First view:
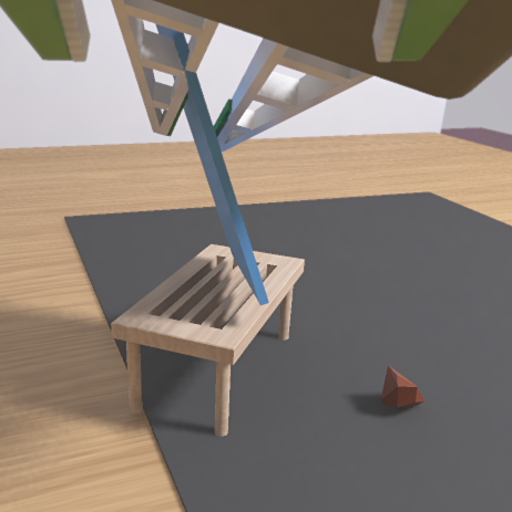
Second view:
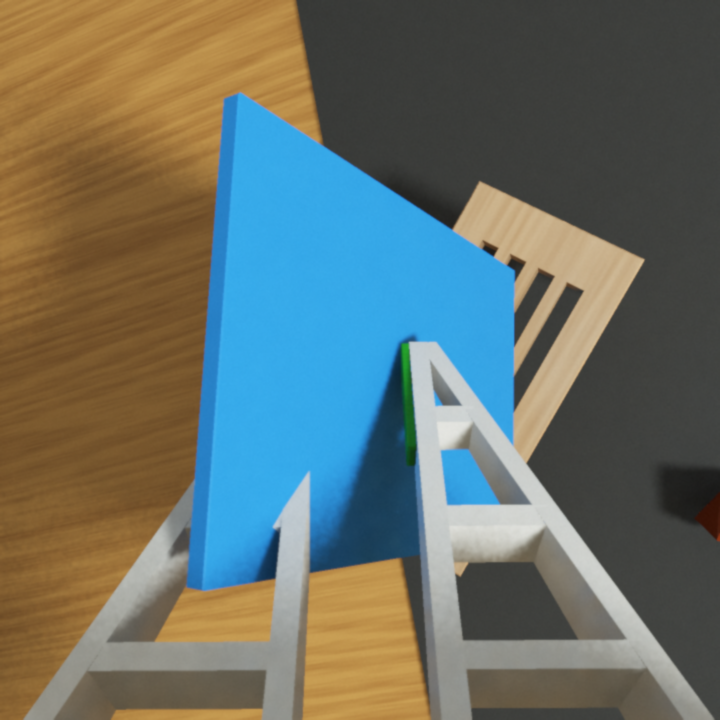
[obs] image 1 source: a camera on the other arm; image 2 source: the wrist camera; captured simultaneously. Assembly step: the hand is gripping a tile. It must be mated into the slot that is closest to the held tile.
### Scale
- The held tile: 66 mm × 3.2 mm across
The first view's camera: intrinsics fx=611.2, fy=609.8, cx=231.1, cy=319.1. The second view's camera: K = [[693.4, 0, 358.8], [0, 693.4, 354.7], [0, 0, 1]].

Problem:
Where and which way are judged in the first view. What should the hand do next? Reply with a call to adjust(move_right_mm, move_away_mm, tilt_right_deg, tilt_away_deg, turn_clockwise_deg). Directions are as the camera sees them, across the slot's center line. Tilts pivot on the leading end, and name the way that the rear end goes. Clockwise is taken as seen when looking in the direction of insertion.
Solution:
adjust(-0.1, -0.2, 20, -1, 30)
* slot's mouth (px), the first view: (247, 292)
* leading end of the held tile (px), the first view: (248, 276)
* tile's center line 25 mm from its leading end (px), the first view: (229, 217)
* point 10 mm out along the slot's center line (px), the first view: (248, 269)
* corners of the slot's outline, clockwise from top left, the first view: (267, 263), (277, 265), (221, 329), (208, 326)
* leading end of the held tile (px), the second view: (507, 401)
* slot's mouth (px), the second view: (508, 402)
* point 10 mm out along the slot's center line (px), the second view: (506, 401)
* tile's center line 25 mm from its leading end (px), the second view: (462, 389)
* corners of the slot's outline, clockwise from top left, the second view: (566, 281), (584, 290), (452, 520), (435, 509)
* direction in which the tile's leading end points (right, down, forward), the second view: [0.56, 0.15, 0.81]
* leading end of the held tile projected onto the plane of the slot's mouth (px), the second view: (509, 401)
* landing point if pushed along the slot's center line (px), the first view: (247, 292)
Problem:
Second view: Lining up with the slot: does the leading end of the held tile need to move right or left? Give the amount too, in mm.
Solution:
0.2 mm left
